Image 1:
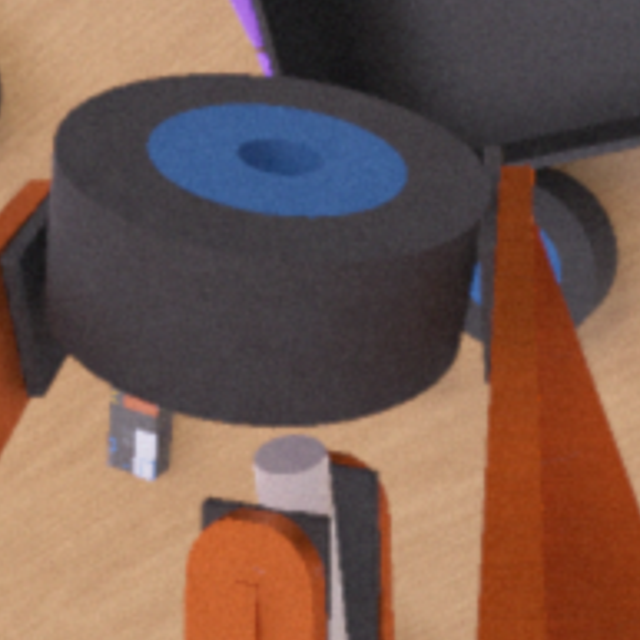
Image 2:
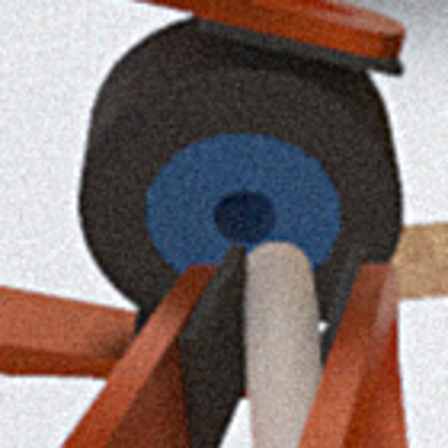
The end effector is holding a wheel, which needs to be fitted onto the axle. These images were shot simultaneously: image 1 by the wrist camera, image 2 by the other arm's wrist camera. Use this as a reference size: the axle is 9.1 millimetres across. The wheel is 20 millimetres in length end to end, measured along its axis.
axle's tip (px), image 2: (276, 274)
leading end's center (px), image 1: (260, 312)
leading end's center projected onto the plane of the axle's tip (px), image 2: (248, 274)

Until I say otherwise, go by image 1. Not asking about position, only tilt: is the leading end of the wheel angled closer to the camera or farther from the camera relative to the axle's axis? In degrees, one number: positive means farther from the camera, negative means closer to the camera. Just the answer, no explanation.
5

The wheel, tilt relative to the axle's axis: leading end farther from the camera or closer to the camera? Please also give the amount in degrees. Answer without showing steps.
farther, 5°

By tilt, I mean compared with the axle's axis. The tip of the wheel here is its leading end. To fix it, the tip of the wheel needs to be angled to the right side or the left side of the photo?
It needs to be angled to the right side.

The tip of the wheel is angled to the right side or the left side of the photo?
It is angled to the left side.
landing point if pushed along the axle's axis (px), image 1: (279, 470)
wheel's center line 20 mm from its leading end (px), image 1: (279, 158)
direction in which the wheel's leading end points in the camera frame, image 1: [-0.20, 0.88, 0.43]

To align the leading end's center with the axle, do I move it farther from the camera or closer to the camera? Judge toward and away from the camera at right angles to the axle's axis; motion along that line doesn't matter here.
farther

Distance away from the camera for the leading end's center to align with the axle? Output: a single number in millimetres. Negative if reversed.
3.4
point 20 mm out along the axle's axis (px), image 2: (271, 222)
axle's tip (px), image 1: (290, 454)

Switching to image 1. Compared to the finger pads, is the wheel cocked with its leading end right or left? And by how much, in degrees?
left, 13°
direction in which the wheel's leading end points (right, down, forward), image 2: [0.18, 0.60, -0.78]
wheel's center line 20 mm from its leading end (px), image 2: (244, 149)
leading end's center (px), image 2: (245, 217)
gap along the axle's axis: 22.2 mm
